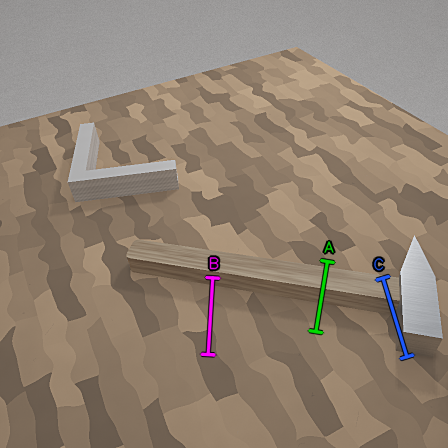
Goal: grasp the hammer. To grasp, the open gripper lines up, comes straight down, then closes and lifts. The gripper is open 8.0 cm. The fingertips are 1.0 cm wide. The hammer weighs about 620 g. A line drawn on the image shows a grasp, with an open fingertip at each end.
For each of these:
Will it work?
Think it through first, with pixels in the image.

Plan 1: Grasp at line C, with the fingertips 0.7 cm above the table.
Open fingertips: [406, 356] and [382, 278]
Way in: clear.
The fingers overlap it by 2.2 cm from their tips.
Width at the pads: 6.5 cm
Once gripped, the pads press on it about 10° from head-on.
Weight: about 620 g
Center of mass: [392, 296], 2.0 cm horizontally from the middle of where it's gripped
The pads can hold that.
Answer: Yes
